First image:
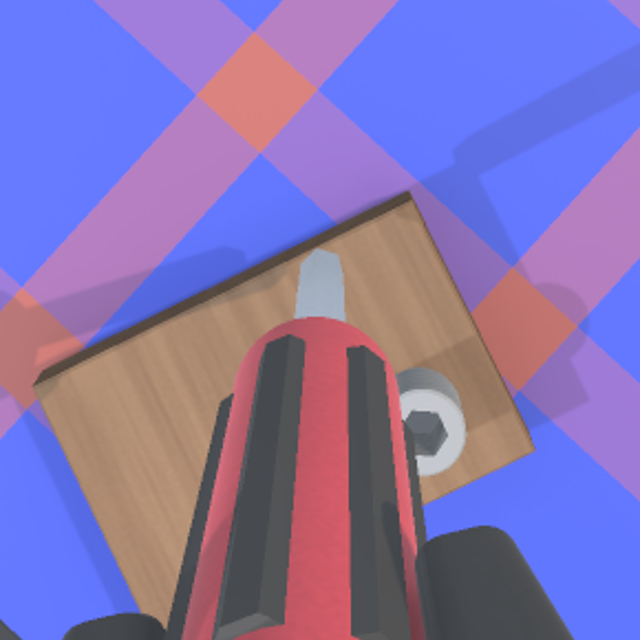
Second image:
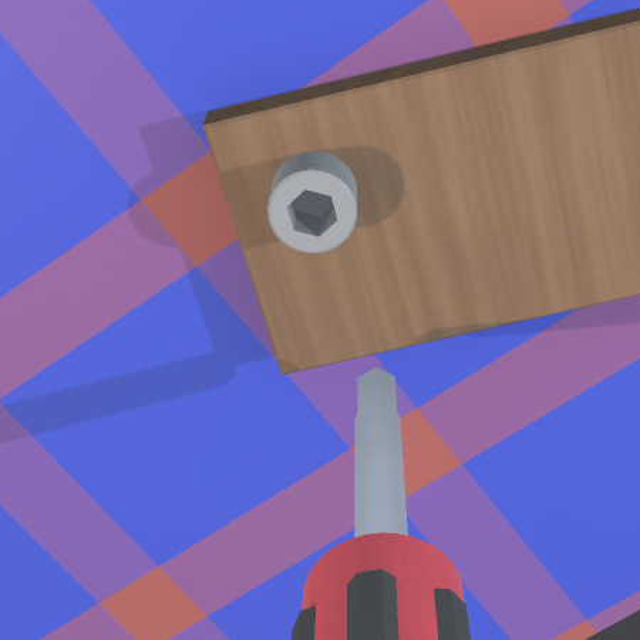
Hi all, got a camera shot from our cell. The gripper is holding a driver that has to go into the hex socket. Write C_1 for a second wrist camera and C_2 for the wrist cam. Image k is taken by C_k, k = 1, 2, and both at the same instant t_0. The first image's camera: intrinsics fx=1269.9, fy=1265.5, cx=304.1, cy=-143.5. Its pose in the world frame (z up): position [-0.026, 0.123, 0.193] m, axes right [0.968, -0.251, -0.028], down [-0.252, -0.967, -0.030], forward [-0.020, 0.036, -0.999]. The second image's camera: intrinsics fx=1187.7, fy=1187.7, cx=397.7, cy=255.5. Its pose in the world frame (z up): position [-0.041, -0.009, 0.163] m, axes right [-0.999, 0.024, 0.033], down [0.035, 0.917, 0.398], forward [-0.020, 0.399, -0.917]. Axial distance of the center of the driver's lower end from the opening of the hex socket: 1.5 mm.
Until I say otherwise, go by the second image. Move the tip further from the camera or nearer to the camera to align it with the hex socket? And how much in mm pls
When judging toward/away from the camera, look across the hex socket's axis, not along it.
nearer, 25.1 mm

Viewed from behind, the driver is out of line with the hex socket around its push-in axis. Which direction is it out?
Clockwise

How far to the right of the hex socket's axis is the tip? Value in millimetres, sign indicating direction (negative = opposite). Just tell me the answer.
9.2

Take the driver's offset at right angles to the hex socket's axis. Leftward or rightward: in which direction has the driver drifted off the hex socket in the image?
Rightward
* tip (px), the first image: (322, 269)
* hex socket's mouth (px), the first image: (423, 433)
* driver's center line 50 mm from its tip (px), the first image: (314, 419)
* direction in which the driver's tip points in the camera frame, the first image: [0.03, 0.03, 1.00]
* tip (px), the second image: (376, 385)
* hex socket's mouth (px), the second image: (312, 213)
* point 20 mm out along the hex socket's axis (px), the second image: (306, 275)
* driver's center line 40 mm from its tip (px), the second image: (382, 567)
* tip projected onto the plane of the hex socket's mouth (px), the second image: (376, 379)
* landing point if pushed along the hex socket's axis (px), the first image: (322, 265)
